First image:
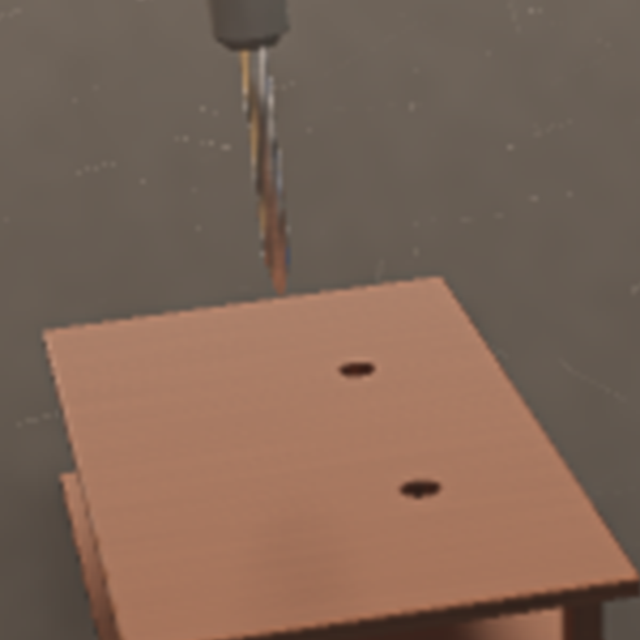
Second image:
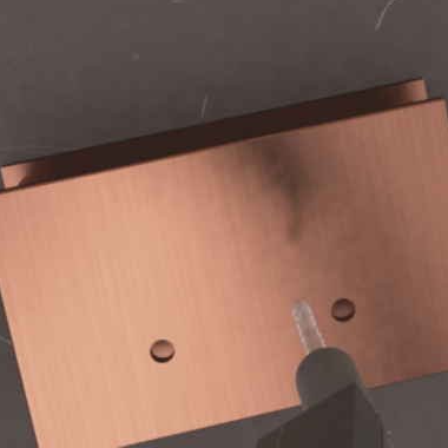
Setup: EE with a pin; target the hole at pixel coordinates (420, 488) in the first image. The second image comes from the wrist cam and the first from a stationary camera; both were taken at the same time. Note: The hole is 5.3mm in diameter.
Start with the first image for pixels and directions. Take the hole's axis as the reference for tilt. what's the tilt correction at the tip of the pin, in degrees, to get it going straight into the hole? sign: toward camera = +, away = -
-3°
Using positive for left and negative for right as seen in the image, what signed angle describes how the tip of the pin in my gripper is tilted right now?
-2°
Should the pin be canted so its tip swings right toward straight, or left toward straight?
Left
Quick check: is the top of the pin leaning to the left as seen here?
Yes.
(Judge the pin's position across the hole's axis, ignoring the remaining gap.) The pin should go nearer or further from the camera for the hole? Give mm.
Nearer, 27.5 mm.
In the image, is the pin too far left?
Yes
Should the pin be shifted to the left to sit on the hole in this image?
No
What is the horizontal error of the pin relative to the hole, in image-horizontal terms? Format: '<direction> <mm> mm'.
left 15.9 mm
